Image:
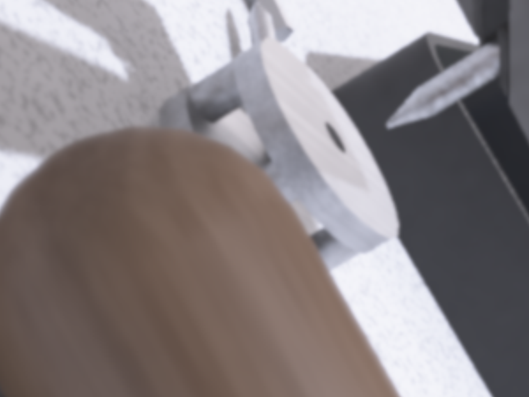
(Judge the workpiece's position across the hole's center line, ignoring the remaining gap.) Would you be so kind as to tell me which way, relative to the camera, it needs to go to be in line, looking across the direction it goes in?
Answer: Away from the camera
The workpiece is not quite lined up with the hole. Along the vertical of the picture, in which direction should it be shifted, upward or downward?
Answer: Upward
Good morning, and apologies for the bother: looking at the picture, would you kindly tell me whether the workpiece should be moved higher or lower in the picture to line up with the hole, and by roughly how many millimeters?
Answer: Higher, by 2.0 mm
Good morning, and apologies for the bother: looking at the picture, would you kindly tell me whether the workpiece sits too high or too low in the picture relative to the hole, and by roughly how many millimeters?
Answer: Too low, by 2.0 mm
